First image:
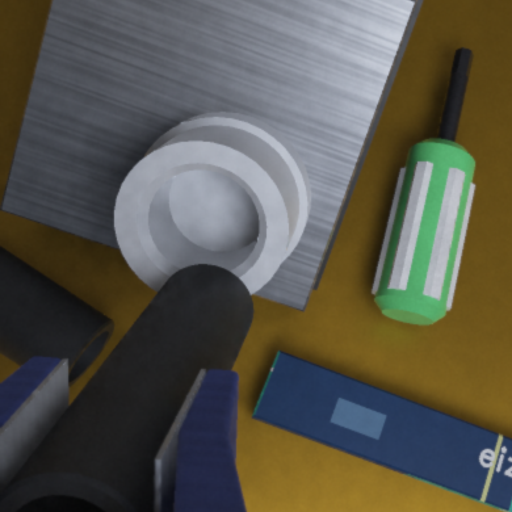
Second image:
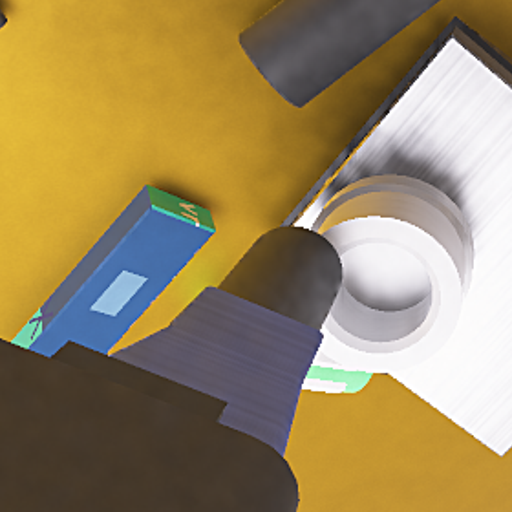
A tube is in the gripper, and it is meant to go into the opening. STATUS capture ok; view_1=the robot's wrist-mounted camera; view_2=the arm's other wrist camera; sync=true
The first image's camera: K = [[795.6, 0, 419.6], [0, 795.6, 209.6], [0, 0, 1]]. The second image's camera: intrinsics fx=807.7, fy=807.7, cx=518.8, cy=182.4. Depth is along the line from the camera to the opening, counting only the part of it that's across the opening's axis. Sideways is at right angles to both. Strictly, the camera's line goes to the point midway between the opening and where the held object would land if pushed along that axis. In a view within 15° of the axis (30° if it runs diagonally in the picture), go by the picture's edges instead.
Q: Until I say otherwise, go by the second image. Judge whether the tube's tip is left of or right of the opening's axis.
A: left

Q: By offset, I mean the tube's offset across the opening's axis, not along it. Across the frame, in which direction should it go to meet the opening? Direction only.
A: right

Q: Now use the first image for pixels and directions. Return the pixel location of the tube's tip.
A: [206, 308]

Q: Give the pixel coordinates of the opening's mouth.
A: [201, 226]

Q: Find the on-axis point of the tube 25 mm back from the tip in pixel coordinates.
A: [177, 357]

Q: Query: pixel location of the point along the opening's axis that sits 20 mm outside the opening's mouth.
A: [178, 255]

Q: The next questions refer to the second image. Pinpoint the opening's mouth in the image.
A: [377, 297]

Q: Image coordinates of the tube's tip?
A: [294, 271]

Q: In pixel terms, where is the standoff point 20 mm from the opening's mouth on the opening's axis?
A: [363, 336]

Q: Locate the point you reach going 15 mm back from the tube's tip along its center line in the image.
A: [276, 298]

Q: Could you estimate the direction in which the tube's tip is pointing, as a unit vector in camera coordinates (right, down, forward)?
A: [-0.02, -0.28, 0.96]

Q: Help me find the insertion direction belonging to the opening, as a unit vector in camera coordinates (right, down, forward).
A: [-0.02, -0.28, 0.96]

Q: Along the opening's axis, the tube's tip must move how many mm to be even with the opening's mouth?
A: 1.1 mm

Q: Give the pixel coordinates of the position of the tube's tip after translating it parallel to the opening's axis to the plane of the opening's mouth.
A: [295, 269]

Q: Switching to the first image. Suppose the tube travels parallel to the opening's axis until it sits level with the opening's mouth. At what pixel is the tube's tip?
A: [207, 306]
